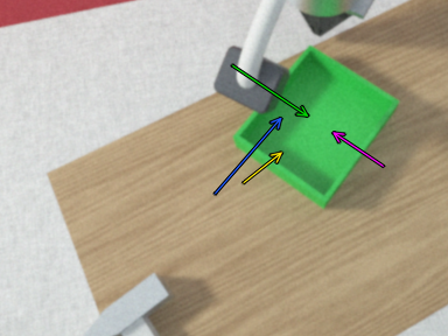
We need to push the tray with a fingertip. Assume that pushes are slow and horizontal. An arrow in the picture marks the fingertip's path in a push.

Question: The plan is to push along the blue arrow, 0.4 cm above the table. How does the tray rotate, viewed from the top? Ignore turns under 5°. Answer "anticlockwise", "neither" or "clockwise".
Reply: clockwise
